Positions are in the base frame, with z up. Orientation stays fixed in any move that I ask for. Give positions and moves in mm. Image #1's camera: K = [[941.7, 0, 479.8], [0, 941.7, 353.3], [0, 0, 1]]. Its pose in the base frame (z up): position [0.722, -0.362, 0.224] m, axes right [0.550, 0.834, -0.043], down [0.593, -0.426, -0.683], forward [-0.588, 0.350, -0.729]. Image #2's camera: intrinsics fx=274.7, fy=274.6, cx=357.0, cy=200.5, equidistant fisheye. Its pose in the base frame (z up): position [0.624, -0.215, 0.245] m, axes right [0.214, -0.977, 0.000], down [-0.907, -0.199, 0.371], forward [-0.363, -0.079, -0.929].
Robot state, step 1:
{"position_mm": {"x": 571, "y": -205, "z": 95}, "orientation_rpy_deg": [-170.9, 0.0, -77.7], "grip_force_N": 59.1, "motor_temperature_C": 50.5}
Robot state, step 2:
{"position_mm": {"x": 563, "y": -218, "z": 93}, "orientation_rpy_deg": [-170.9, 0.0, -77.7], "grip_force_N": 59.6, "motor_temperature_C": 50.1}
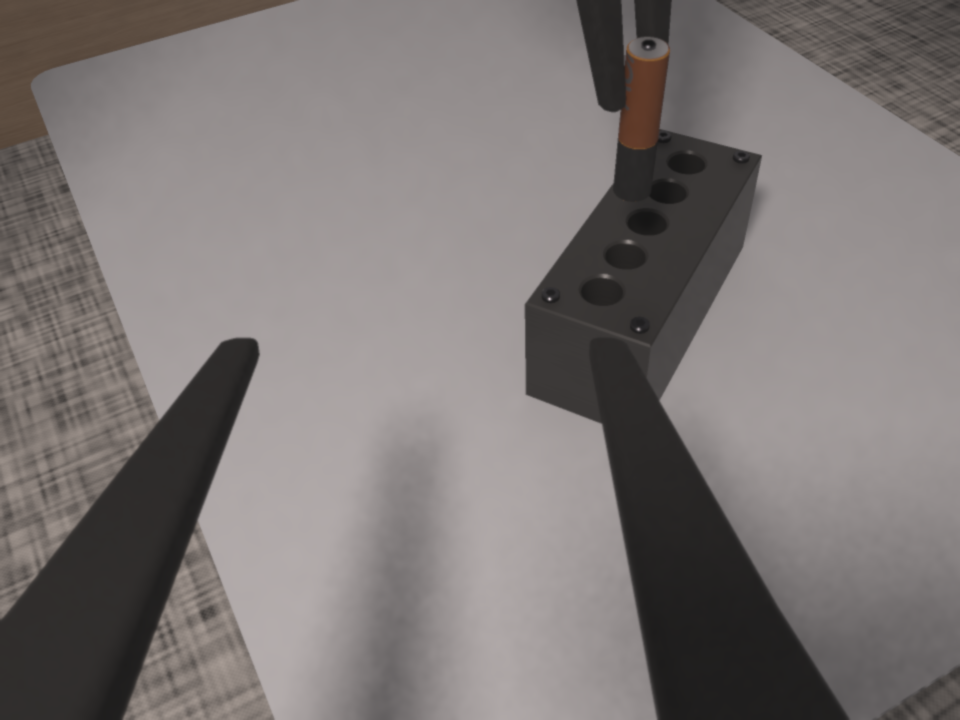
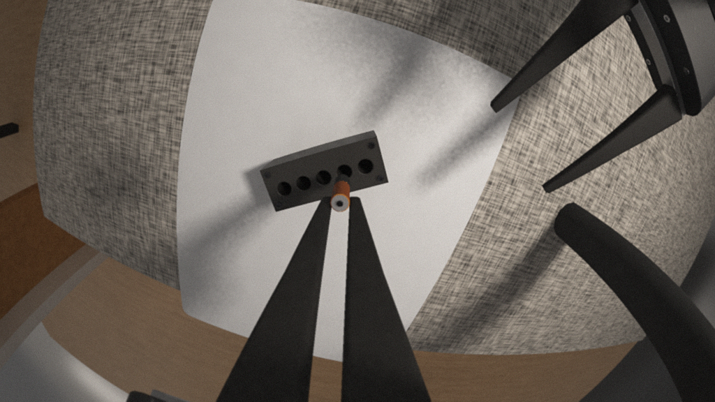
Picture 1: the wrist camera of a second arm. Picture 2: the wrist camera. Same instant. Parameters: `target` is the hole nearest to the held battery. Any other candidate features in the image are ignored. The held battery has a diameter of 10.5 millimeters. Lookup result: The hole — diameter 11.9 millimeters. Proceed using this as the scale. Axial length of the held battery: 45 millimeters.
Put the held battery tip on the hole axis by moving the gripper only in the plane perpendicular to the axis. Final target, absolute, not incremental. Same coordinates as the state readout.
{"x": 563, "y": -218, "z": 93}
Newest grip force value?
59.6 N
